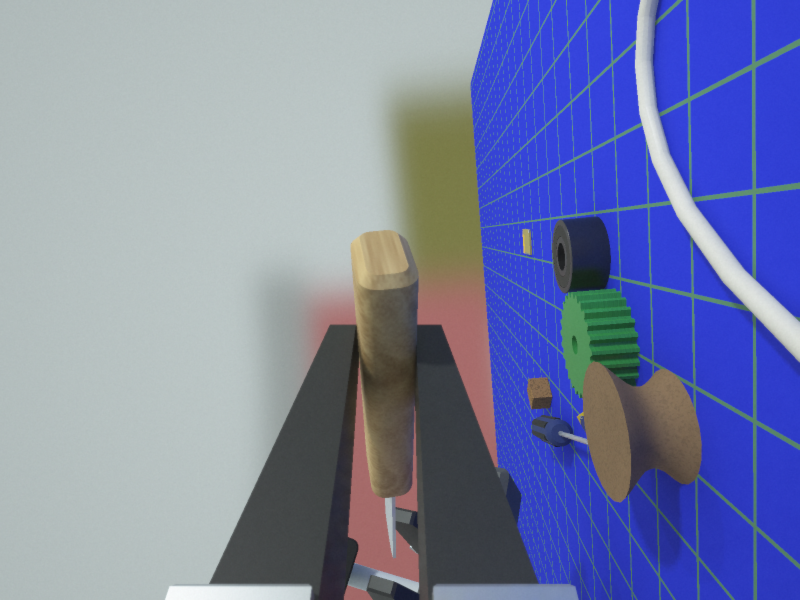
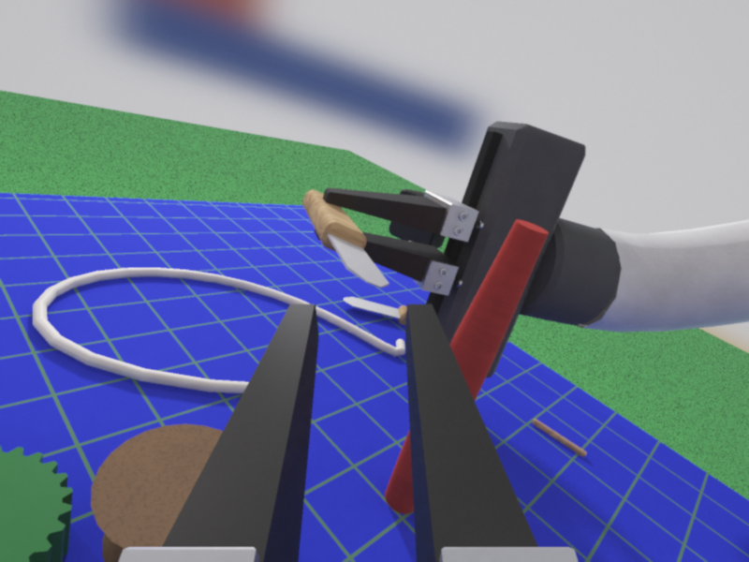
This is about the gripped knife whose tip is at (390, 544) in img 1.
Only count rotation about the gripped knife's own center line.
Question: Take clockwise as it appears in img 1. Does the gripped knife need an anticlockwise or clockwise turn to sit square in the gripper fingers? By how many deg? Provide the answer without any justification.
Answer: 10 deg clockwise
